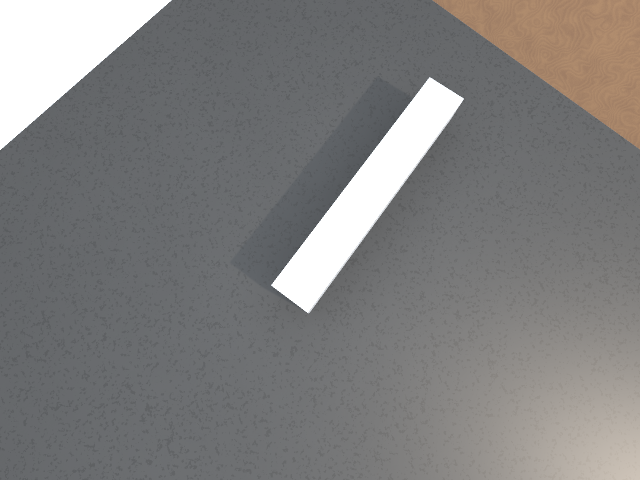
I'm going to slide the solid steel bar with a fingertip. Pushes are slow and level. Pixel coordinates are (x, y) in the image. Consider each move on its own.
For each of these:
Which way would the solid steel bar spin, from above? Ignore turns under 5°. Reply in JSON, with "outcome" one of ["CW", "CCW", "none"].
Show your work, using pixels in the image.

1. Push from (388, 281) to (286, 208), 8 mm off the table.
Center of mass: (369, 194)
Looking along the push, its line passes 37 mm left of the center of mass.
Pushing on the left turns it clockwise.
Answer: {"outcome": "CW"}

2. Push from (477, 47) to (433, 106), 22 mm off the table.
Center of mass: (369, 194)
The line of the push goes through the center of mass.
That leaves almost no lever to turn it.
Answer: {"outcome": "none"}

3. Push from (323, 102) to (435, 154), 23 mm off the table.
Center of mass: (369, 194)
Looking along the push, its line passes 38 mm left of the center of mass.
Pushing on the left turns it clockwise.
Answer: {"outcome": "CW"}

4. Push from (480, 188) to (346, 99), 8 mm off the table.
Center of mass: (369, 194)
Looking along the push, its line passes 48 mm right of the center of mass.
Pushing on the right turns it counterclockwise.
Answer: {"outcome": "CCW"}

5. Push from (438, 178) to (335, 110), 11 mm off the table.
Center of mass: (369, 194)
Looking along the push, its line passes 36 mm right of the center of mass.
Pushing on the right turns it counterclockwise.
Answer: {"outcome": "CCW"}
